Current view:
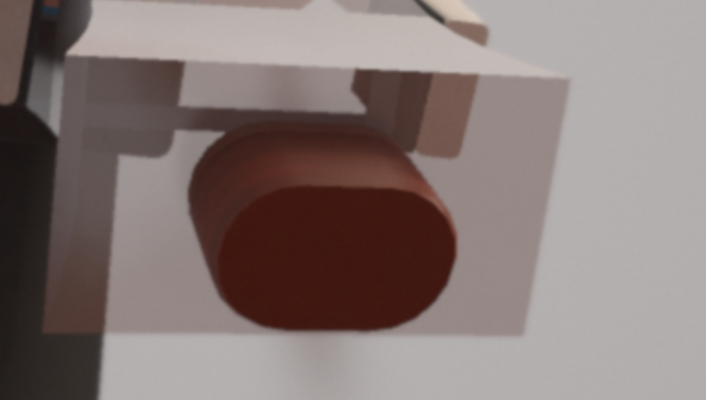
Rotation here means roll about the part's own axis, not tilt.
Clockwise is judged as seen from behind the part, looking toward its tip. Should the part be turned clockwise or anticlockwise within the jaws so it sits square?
Anticlockwise
